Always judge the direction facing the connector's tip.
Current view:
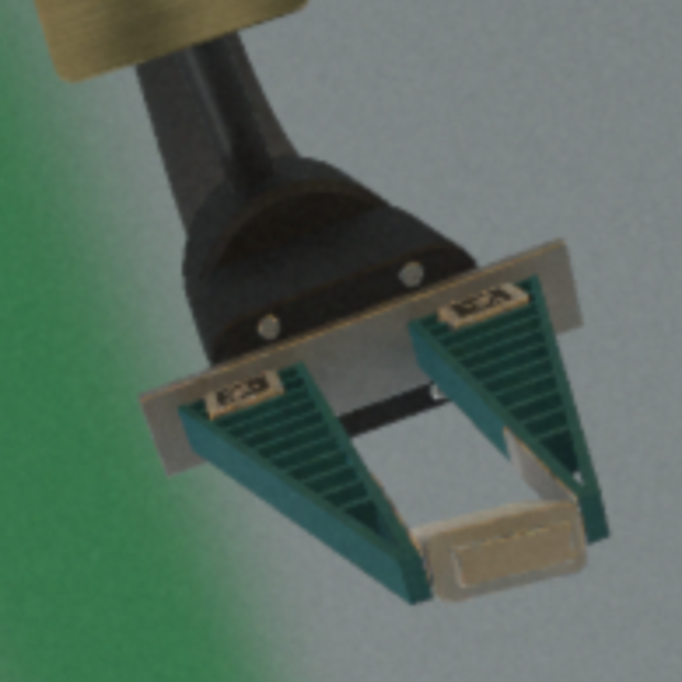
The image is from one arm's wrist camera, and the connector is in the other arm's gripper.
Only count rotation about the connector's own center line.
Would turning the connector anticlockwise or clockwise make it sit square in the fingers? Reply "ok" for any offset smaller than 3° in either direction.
Anticlockwise
